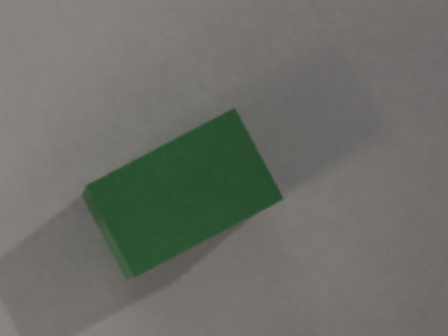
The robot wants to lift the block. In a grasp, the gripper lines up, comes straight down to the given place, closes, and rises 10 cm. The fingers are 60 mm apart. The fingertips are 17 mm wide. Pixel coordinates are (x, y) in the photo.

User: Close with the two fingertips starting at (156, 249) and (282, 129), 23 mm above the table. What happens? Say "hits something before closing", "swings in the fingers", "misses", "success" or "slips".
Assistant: hits something before closing
